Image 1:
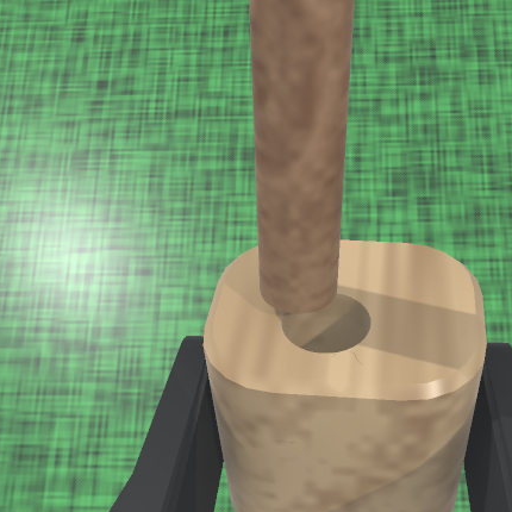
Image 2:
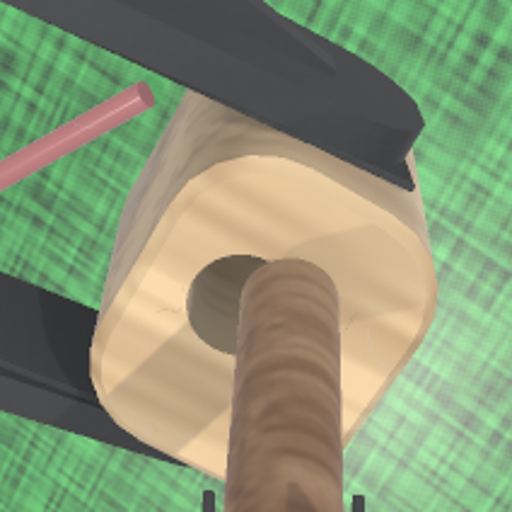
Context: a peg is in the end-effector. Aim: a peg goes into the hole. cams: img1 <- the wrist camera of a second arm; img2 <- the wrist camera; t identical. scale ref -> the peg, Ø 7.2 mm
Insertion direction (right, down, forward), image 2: [0.02, -0.58, 0.81]
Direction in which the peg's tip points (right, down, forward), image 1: [-0.03, 0.70, 0.71]
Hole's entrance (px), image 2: [241, 306]
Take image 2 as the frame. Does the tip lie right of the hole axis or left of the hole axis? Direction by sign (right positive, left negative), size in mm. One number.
+4
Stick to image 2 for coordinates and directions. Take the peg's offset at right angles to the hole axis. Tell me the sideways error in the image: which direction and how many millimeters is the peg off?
Right, 4 mm
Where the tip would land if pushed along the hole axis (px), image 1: [299, 302]
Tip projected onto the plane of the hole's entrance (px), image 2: [289, 292]
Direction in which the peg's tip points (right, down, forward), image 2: [0.04, -0.62, 0.79]
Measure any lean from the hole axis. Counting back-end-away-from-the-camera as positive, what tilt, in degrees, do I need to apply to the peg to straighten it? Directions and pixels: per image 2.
-2 degrees
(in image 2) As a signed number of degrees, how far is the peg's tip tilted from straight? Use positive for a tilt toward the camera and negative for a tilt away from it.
+2°
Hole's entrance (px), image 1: [326, 321]
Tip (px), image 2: [289, 303]
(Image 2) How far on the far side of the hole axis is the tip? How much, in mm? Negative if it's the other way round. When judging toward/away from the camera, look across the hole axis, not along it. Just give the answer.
-1
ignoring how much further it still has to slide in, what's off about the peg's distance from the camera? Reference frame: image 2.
it's too close
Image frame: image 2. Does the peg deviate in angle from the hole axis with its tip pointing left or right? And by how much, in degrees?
Right, 1°
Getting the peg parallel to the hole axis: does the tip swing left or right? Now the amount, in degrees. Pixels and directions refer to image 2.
Left, 1°
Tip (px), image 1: [298, 287]
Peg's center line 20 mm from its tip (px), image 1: [300, 78]
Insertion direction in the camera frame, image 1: [0.01, 0.70, 0.71]
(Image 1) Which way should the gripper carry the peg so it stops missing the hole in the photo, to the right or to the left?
It should carry it to the right.
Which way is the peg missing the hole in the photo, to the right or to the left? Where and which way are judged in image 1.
It's missing it to the left.
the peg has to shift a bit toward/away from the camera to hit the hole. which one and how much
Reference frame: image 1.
toward, 3 mm
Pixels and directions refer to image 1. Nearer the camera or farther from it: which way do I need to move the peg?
Nearer the camera.
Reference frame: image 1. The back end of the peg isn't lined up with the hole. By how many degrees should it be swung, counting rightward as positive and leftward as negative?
-3°
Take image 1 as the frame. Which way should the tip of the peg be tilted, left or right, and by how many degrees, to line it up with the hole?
Right, 3 degrees
